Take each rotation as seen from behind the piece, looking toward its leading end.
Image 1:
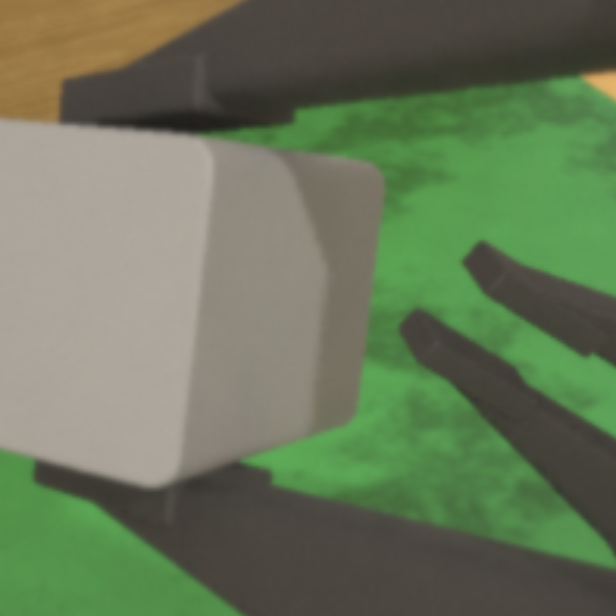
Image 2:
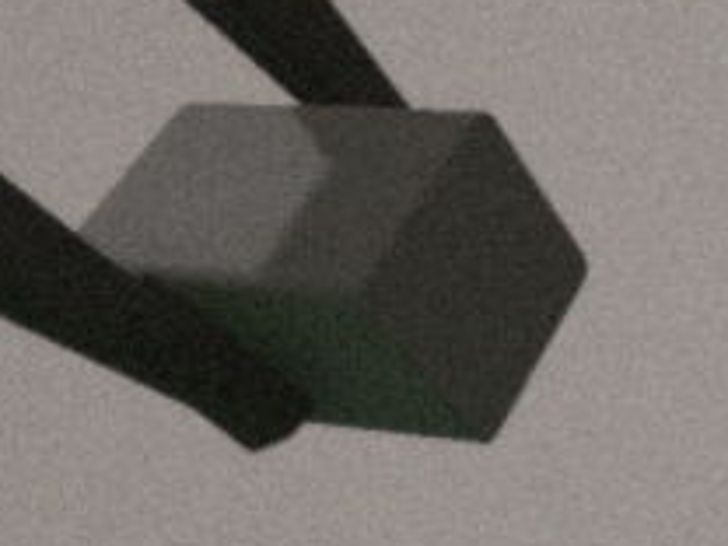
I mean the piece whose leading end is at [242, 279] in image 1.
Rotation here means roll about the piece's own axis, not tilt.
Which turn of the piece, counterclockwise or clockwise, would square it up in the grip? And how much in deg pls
counterclockwise, 5°
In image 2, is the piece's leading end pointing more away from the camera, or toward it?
toward
